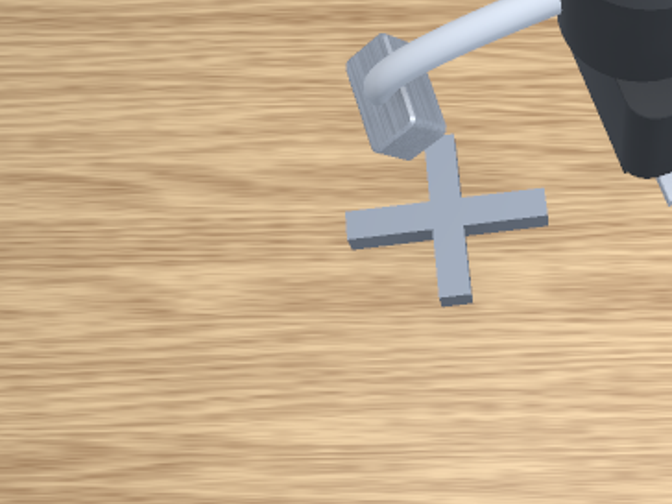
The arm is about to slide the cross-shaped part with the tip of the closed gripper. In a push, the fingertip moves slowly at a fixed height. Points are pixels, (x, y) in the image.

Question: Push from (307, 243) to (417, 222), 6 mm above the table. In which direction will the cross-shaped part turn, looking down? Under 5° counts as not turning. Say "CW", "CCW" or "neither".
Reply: neither
